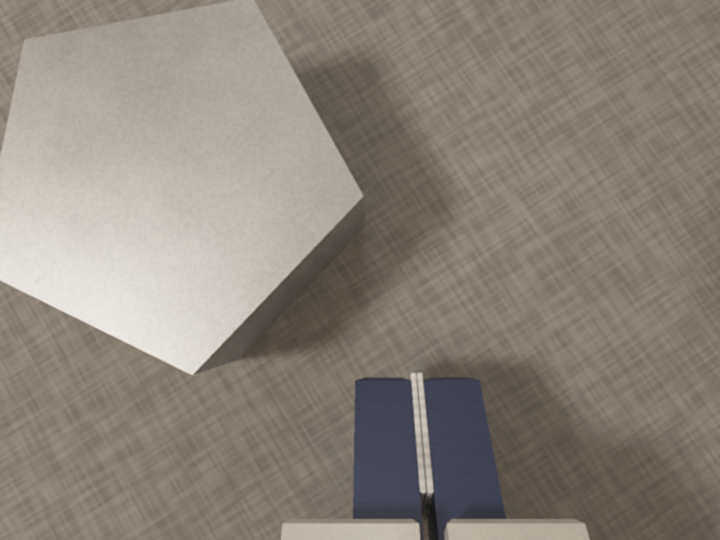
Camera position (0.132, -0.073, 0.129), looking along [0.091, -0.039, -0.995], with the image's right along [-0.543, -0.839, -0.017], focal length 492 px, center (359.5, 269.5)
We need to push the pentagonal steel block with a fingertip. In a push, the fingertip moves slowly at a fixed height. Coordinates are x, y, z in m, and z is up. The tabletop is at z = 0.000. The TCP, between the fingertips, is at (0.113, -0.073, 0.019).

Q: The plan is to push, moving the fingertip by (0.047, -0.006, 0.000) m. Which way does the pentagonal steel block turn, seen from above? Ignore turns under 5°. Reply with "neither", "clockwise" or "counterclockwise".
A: counterclockwise

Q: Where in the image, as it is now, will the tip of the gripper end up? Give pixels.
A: (320, 198)
